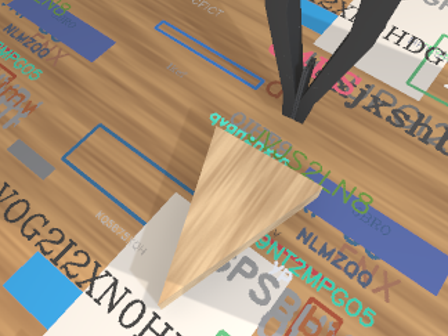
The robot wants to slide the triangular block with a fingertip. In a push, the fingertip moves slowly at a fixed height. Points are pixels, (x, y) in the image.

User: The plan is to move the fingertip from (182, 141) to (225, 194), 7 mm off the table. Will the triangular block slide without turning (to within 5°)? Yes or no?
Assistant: No
